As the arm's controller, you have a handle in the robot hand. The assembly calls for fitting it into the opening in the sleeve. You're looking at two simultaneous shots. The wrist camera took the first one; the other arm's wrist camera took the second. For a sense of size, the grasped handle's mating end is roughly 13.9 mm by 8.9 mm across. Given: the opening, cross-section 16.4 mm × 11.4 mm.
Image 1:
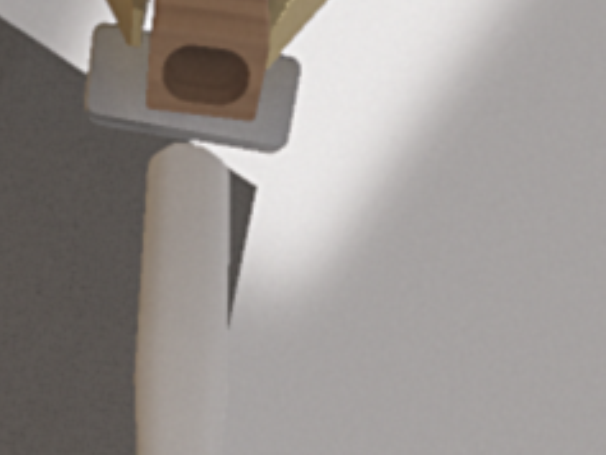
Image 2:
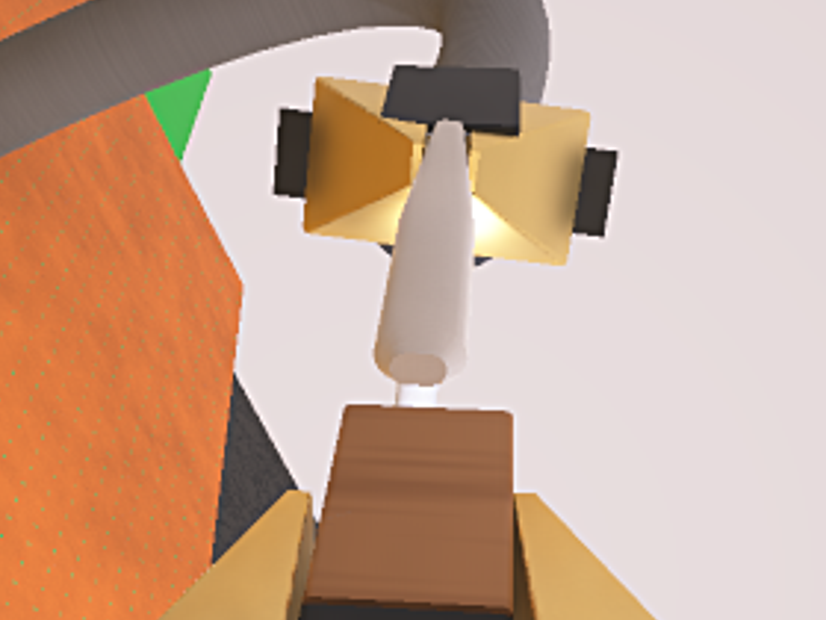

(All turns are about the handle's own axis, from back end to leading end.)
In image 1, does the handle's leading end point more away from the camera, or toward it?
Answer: Away
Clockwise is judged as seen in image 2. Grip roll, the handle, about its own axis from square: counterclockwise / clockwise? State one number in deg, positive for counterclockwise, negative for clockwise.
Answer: 5.3
